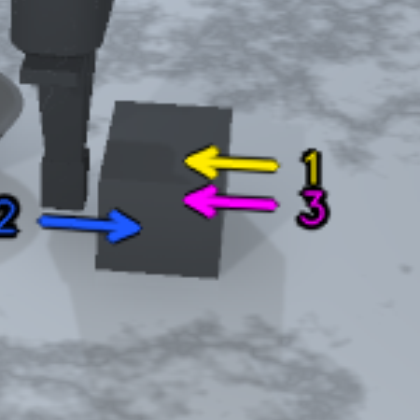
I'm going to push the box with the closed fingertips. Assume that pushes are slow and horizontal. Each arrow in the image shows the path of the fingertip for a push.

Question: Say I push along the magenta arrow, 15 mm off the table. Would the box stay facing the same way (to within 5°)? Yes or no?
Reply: Yes
